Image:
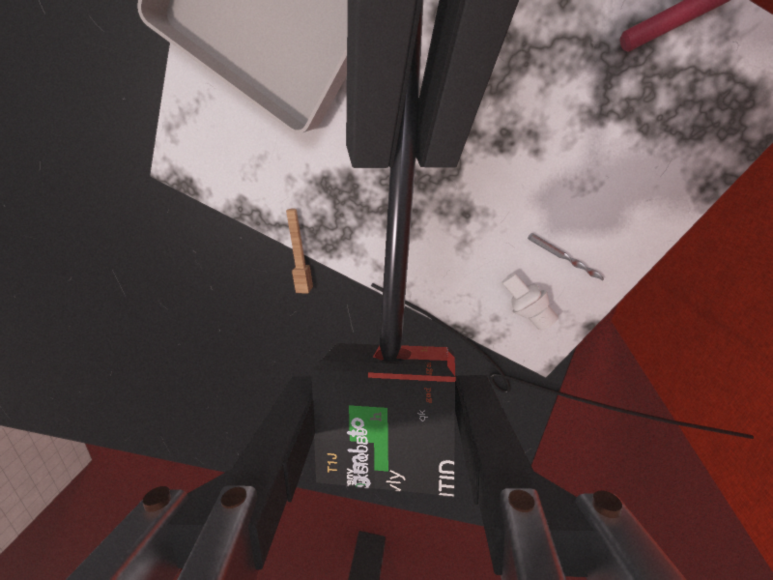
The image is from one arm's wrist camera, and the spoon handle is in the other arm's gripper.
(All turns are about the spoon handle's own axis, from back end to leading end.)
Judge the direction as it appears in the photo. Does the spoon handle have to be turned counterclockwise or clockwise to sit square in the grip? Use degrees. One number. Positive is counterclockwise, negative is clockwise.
24
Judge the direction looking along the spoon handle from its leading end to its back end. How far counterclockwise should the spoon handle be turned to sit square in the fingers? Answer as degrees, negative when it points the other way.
-24
